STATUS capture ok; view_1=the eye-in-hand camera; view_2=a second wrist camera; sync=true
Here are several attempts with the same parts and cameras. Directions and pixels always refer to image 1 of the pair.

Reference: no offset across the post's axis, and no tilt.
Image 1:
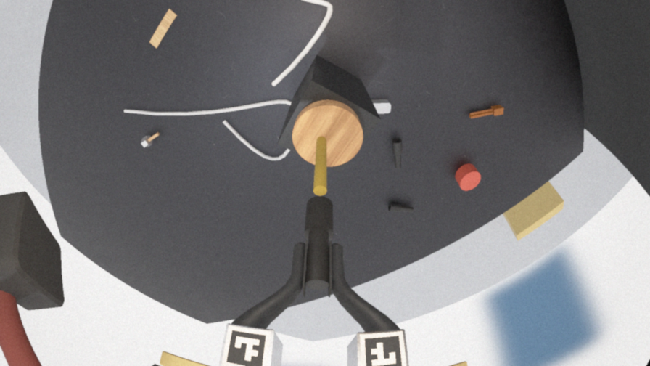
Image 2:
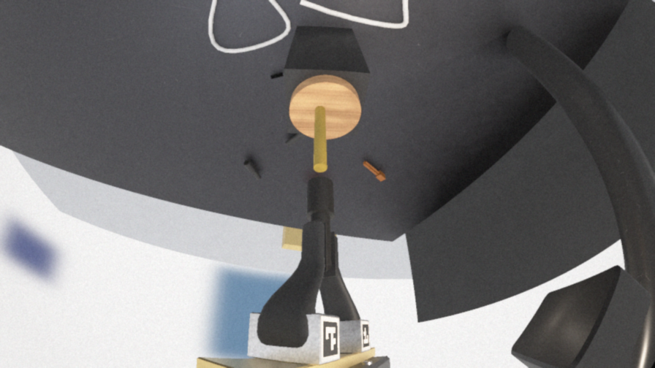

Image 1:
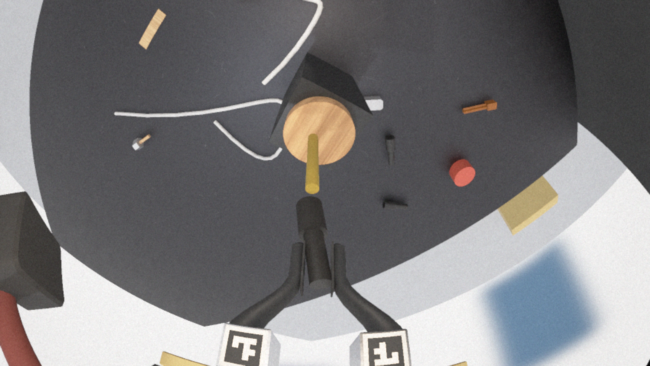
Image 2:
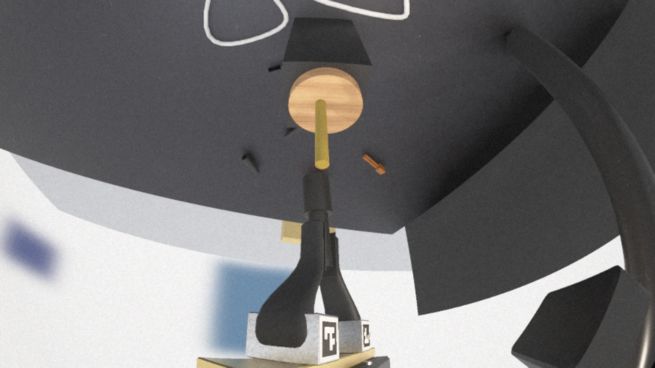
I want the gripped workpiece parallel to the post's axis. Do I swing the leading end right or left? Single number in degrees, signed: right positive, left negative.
7
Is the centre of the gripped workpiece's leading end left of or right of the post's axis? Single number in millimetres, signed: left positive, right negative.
1.7
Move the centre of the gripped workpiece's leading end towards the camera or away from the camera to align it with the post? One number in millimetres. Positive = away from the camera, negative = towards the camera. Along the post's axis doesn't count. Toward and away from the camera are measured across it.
-3.5
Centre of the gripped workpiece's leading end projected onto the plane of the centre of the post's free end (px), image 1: x=309, y=193

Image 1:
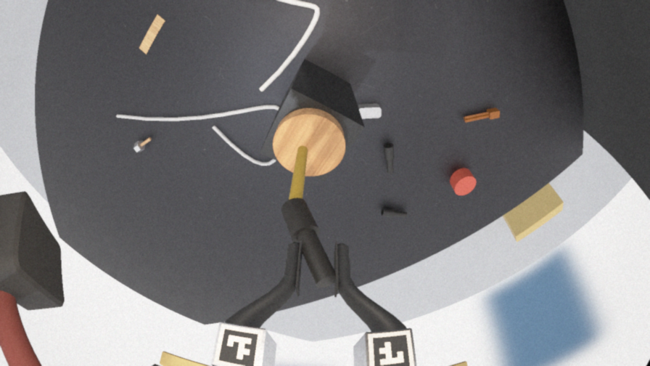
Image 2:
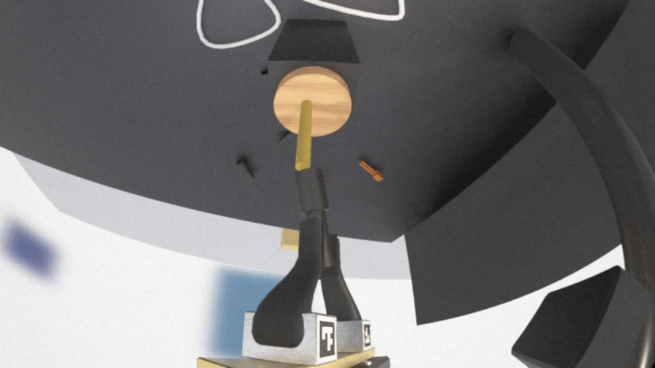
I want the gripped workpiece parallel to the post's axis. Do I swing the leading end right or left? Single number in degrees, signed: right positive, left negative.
22
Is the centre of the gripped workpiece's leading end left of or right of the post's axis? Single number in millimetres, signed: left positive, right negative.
0.5
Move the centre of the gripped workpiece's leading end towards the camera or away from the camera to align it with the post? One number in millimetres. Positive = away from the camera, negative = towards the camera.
3.5
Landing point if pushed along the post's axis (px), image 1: x=294, y=200

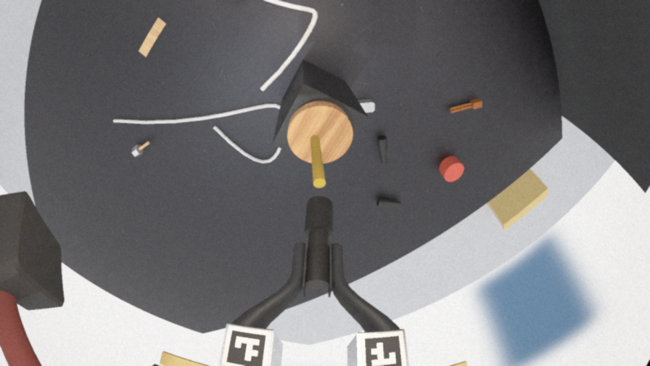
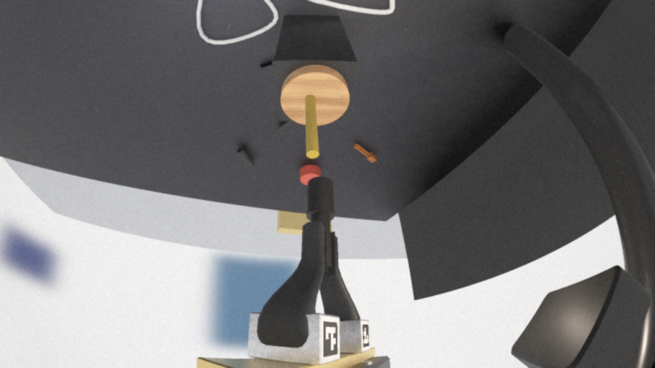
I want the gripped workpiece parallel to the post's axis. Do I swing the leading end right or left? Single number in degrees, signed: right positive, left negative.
-5
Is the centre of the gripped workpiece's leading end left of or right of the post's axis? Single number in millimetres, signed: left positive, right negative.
1.2
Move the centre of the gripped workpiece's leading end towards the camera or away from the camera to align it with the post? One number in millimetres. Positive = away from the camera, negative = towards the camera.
4.8
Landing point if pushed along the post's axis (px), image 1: x=317, y=177

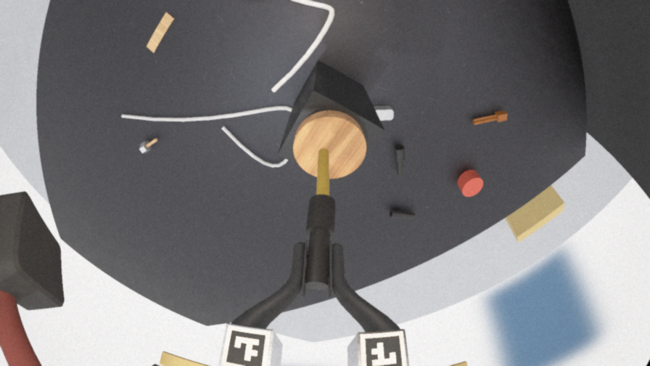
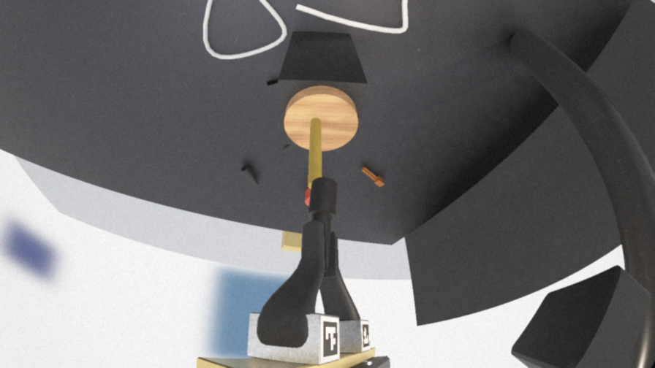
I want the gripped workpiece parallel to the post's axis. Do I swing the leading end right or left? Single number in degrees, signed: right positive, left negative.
-2
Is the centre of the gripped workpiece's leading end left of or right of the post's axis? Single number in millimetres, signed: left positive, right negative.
0.2
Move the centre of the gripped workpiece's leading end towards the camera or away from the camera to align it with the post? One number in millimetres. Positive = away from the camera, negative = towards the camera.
6.2
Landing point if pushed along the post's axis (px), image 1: x=322, y=201

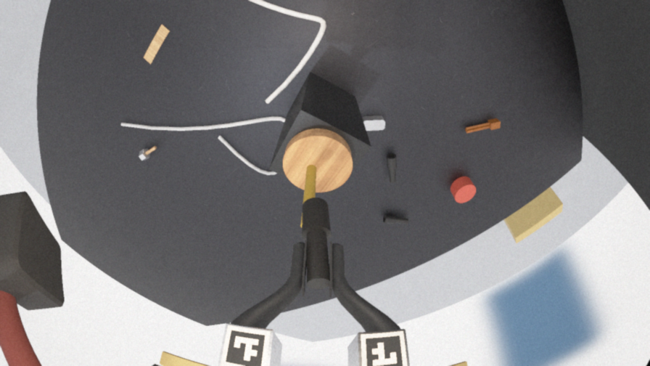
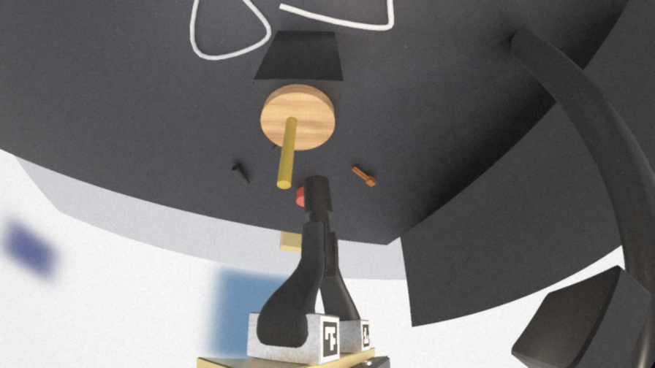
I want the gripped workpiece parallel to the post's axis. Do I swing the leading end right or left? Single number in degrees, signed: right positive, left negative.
4
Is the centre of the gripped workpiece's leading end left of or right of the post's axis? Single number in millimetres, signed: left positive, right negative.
-4.1
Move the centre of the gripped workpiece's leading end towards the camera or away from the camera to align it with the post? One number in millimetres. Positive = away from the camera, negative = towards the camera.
18.7
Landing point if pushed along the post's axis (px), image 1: x=315, y=205
